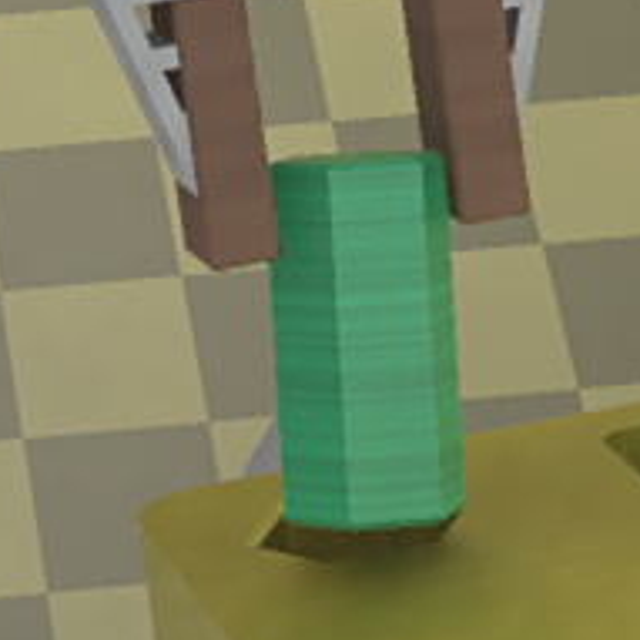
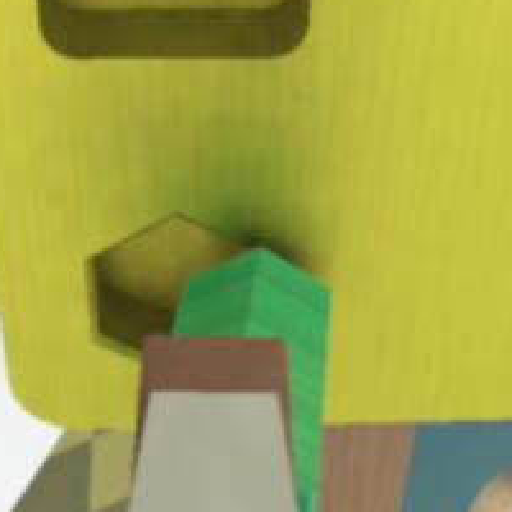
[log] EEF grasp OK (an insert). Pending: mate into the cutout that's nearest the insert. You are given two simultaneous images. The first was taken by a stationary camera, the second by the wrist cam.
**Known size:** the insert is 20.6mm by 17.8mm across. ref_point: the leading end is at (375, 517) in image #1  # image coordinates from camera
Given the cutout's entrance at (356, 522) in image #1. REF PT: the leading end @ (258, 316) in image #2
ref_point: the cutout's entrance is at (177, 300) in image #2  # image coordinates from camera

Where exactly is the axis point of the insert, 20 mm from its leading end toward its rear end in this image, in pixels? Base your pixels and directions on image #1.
(364, 336)

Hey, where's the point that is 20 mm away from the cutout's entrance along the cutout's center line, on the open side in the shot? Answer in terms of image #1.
(334, 352)

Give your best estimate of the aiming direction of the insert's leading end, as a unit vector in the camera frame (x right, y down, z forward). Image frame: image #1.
[0.06, 1.00, 0.01]

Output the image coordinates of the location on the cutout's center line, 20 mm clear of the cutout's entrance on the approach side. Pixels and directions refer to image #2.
(182, 406)

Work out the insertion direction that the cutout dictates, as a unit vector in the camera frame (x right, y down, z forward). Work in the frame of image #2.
[-0.06, -0.69, 0.72]

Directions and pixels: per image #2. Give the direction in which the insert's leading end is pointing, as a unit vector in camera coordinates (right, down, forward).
[0.11, -0.60, 0.79]

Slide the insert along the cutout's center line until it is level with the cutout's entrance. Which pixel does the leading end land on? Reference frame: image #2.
(255, 299)

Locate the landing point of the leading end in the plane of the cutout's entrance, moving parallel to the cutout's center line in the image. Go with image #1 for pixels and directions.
(379, 548)

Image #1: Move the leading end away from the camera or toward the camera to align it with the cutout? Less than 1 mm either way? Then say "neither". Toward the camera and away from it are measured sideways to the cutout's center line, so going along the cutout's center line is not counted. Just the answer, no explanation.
away

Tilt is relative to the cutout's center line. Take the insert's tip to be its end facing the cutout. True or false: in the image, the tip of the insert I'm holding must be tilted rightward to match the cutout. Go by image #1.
True

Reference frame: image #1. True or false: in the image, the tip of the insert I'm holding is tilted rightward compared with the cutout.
False

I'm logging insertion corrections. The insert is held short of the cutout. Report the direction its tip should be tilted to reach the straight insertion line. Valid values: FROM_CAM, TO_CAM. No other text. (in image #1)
FROM_CAM

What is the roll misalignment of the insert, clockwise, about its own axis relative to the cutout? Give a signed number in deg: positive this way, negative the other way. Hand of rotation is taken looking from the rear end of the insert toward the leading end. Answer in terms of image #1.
0.0
